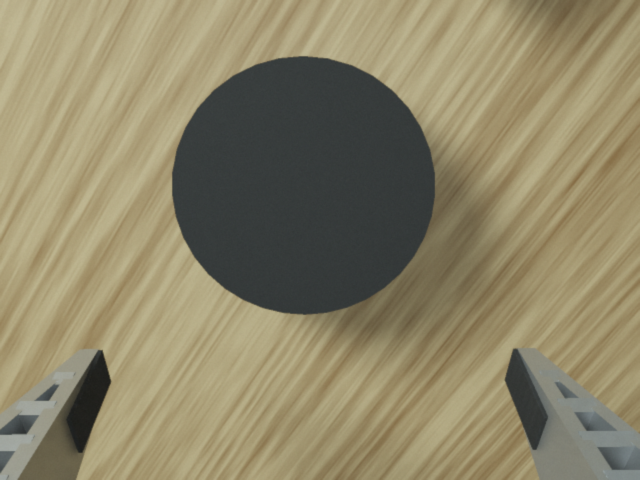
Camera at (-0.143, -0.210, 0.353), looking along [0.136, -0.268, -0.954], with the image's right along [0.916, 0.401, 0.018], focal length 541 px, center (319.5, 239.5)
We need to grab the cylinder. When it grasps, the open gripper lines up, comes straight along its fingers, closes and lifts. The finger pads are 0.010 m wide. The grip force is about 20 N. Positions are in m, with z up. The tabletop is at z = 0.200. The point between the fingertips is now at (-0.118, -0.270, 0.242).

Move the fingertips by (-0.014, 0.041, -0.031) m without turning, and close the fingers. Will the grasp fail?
No.
